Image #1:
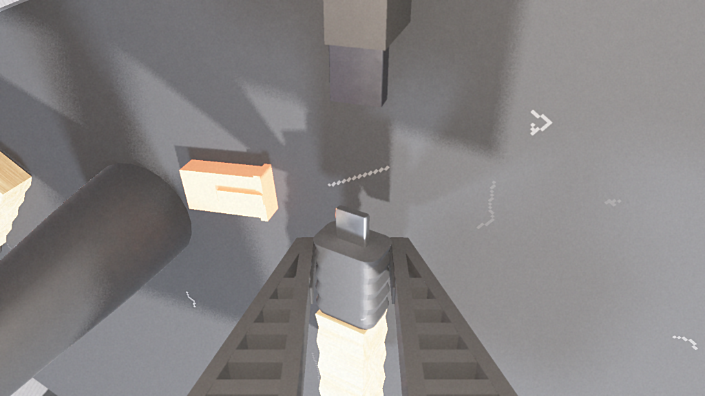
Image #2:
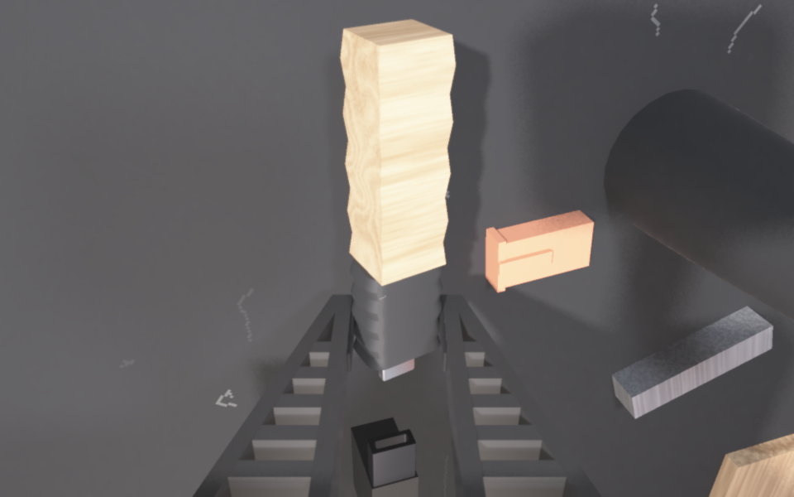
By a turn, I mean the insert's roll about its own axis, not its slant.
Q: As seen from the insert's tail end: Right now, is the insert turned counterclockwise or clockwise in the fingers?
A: counterclockwise

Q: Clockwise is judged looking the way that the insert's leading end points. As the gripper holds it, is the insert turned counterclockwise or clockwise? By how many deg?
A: counterclockwise, 30.4°

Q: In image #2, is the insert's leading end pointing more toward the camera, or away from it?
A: away

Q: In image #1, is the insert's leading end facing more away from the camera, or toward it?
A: toward
